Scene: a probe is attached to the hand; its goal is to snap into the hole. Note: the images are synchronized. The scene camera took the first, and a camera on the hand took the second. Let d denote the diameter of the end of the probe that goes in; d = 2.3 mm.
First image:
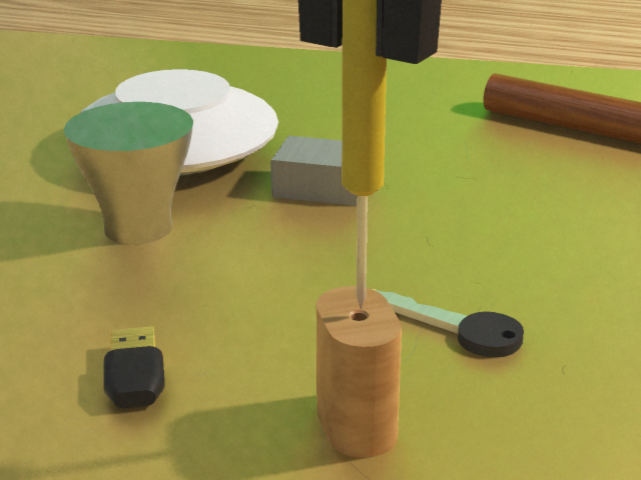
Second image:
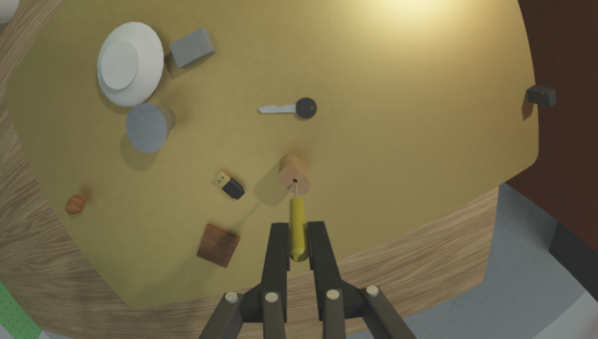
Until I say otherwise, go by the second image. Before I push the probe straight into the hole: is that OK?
Yes. It's lined up and straight, so slide it straight in.
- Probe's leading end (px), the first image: (360,308)
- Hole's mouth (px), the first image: (358,315)
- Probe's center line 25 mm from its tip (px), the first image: (362,216)
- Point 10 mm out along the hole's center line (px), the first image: (359,279)
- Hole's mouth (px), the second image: (294,181)
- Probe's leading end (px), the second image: (295,182)
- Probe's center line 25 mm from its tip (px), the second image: (296,197)
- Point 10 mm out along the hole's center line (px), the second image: (294,186)
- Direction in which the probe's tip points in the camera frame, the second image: [-0.04, -0.37, 0.93]
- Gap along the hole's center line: 2.0 mm
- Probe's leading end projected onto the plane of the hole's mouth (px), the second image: (295,181)
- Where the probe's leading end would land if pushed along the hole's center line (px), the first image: (360,315)
